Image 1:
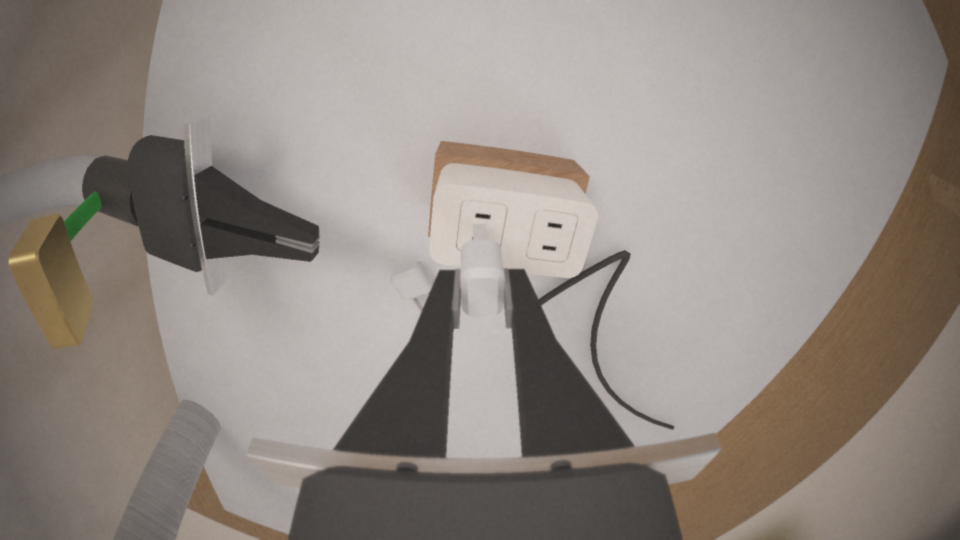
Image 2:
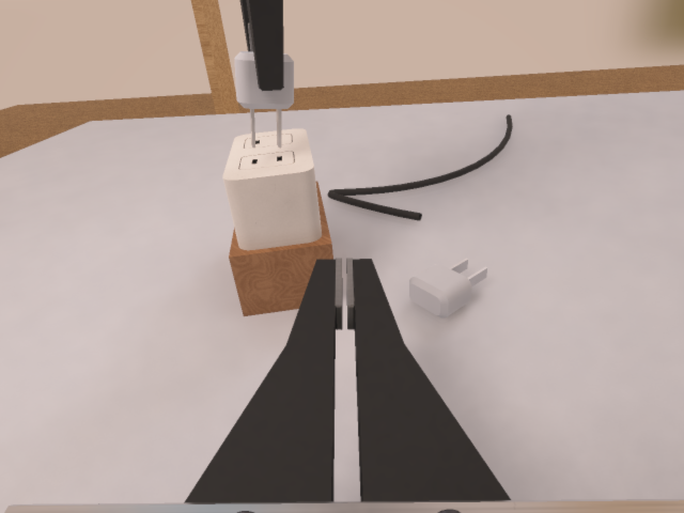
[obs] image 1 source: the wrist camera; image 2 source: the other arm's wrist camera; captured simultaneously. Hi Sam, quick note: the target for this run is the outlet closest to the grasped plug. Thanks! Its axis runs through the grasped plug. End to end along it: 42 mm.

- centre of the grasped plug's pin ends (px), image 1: x=479, y=236
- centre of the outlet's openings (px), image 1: x=481, y=228
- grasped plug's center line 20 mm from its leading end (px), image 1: x=481, y=262
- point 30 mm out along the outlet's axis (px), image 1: x=482, y=258
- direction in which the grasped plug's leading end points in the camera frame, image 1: [-0.03, -0.64, 0.77]
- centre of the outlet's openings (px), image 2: x=267, y=160
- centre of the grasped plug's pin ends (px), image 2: x=266, y=146
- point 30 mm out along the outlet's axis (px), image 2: x=256, y=98
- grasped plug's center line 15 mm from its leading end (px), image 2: x=265, y=115
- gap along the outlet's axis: 7.1 mm
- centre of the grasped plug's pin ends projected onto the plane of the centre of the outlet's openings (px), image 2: x=268, y=160
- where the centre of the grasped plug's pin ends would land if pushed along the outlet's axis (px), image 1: x=479, y=229
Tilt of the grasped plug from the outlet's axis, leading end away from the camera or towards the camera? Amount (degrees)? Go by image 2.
1.6 deg towards
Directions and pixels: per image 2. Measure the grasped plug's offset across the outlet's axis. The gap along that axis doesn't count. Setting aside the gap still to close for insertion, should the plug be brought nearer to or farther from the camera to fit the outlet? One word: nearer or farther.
farther
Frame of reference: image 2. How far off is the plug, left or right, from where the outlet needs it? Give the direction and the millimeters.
0.8 mm right
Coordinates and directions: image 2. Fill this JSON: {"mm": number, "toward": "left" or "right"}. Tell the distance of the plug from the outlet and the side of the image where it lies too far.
{"mm": 0.8, "toward": "right"}
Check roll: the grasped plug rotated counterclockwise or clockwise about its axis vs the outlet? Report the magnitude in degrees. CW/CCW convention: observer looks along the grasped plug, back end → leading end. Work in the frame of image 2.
8.5 deg counterclockwise
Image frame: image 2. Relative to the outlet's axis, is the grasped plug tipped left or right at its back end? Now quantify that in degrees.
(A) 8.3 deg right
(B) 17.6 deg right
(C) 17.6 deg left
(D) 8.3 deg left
A
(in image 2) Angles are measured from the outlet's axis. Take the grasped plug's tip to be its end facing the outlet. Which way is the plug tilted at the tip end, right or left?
Left
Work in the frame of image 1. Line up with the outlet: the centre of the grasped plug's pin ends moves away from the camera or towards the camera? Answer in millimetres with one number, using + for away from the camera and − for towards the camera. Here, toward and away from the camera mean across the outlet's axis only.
-0.7
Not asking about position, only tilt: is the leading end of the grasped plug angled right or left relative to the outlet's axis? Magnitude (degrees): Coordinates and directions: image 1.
0.8 deg left
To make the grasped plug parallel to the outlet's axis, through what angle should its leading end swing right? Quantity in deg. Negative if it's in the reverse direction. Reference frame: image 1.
0.8
